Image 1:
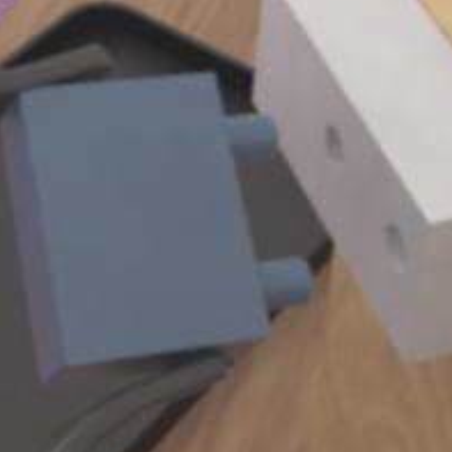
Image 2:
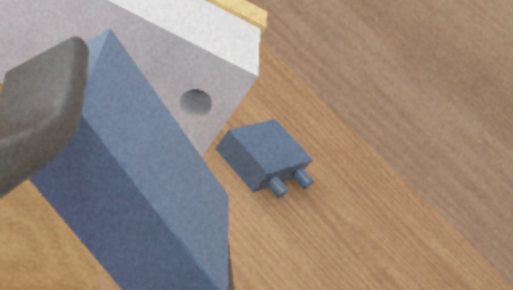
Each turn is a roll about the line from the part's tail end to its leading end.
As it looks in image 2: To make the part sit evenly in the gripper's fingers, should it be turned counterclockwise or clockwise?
Clockwise
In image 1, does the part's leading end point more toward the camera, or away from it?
Away
